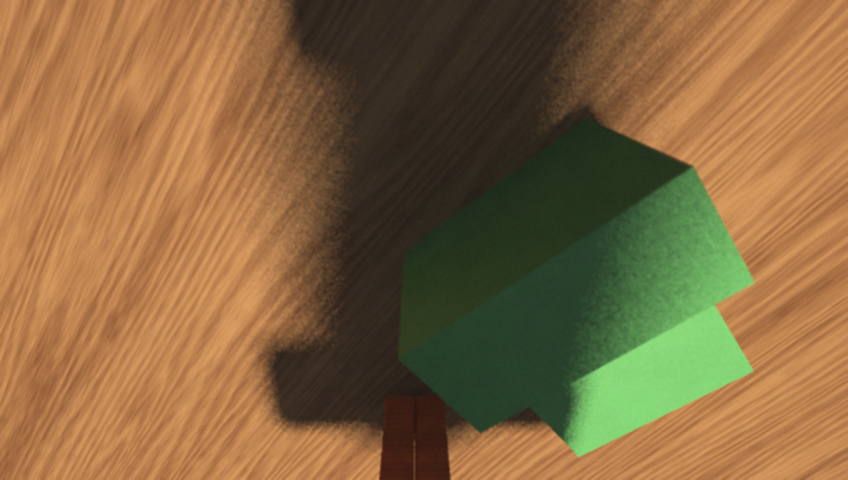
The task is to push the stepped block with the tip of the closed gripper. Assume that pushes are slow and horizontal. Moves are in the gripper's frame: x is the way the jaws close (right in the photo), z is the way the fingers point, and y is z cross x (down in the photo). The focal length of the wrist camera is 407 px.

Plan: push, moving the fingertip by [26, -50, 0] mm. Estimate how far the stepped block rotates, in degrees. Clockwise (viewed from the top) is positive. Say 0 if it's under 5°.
15

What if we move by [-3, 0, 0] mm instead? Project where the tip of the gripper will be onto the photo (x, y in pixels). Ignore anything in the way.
[404, 414]
